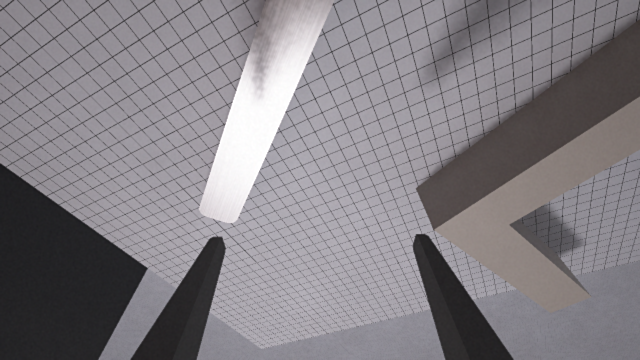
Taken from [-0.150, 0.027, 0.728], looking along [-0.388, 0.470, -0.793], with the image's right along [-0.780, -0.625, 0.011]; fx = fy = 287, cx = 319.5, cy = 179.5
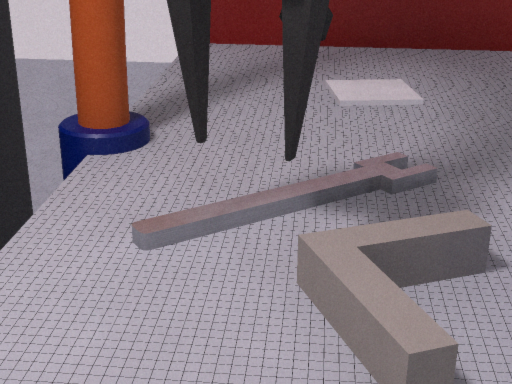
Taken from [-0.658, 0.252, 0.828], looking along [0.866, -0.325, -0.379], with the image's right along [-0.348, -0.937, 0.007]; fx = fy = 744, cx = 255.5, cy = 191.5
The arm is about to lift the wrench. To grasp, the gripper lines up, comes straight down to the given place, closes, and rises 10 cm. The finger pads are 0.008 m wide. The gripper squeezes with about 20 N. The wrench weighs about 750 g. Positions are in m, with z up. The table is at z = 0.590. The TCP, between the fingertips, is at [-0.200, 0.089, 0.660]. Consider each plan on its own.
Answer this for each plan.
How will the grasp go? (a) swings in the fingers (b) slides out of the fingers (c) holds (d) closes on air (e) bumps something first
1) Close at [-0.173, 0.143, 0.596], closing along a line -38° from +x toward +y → a
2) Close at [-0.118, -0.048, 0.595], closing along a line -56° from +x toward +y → e
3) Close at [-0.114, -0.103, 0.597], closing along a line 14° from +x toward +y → a
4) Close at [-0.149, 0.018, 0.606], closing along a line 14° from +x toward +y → d
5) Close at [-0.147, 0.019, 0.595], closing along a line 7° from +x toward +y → c
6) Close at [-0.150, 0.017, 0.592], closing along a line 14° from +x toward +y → c
